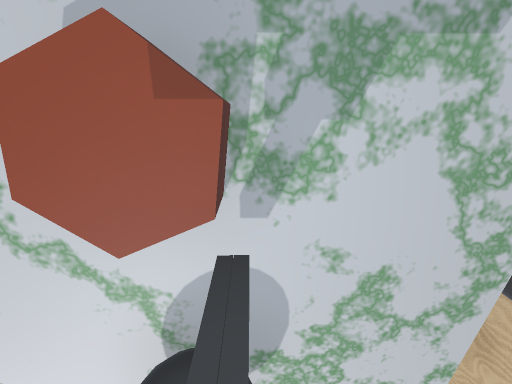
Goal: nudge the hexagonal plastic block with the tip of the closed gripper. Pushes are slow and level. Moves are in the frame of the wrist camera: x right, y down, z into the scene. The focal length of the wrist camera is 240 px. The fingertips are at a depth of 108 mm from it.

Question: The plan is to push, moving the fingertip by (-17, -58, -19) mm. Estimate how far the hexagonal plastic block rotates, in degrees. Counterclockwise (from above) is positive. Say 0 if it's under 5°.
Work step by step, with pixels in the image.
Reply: The push goes from (233, 265) to (182, 125).
In the image, it goes mostly up.
The center of mass is at (131, 147). Projected to the push's height, it's at (122, 149).
The push's line passes right of the center of mass.
Pushing up, right of the center of mass, turns it counterclockwise.
Answer: 34
